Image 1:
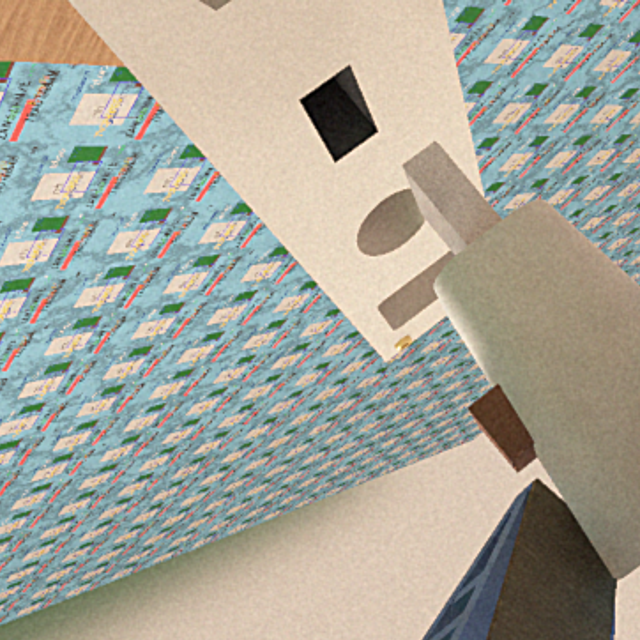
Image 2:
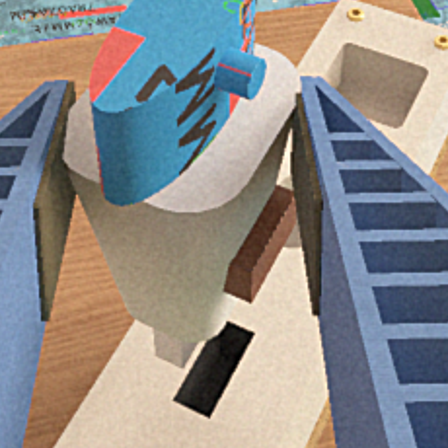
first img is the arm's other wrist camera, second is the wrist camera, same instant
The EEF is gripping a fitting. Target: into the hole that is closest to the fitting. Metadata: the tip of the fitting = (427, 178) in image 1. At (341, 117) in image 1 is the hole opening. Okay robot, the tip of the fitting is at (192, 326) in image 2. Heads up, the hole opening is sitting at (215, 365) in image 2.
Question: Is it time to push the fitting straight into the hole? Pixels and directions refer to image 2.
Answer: No. Shift the fitting 3.7 mm to the right. Then guide it straight in.
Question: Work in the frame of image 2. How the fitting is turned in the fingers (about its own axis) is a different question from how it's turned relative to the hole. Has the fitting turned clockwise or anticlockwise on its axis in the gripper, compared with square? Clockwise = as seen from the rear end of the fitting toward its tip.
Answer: Clockwise
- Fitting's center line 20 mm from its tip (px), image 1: (532, 305)
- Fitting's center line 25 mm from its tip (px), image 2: (187, 232)
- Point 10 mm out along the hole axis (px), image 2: (214, 333)
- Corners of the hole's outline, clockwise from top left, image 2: (219, 316), (255, 332), (209, 419), (171, 400)
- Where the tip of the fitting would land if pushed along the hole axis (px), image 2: (193, 369)
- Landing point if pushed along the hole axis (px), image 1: (358, 94)
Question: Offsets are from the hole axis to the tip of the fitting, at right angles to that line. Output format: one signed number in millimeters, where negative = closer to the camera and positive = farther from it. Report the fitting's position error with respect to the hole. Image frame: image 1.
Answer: -1.8
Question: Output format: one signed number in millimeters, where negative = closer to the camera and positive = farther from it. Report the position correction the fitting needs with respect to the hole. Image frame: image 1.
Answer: 1.8
